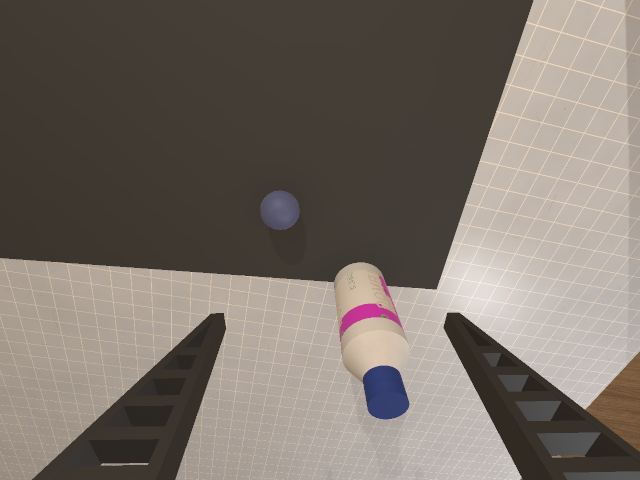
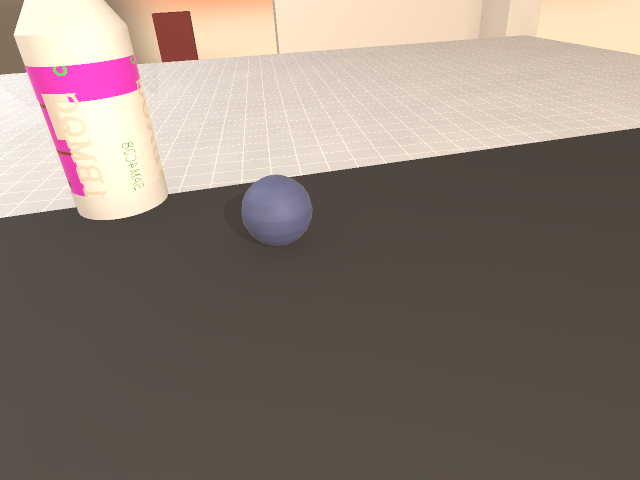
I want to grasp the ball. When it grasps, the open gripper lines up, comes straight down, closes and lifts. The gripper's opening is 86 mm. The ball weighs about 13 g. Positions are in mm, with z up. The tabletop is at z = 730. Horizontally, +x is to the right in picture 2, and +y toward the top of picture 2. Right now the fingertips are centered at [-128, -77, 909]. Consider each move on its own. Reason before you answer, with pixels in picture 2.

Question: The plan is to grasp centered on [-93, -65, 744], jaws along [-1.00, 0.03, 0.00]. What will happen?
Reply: Open fingertips: [195, 235] and [379, 229]
Their height above the table: 14 mm
Way in: clear.
The fingers overlap it by 15 mm from their tips.
They only catch its edge, so the first finger pushes it aside.
Answer: A finger catches its edge, and pushes it aside.

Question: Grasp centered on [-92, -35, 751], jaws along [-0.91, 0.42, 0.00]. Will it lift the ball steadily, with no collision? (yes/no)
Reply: Open fingertips: [221, 182] and [369, 203]
Their height above the table: 21 mm
Way in: clear.
The fingers overlap it by 10 mm from their tips.
They meet a corner or a slope.
That's too steep for friction to hold.
Answer: no

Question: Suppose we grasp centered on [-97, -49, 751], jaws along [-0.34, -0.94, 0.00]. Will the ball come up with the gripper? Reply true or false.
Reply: Open fingertips: [234, 249] and [309, 172]
Their height above the table: 21 mm
Way in: clear.
The fingers overlap it by 14 mm from their tips.
Width at the pads: 33 mm
Once gripped, the pads press on it about 10° from head-on.
Weight: about 13 g
Center of mass: [277, 210], 1 mm horizontally from the middle of where it's gripped
The pads can hold that.
Answer: true
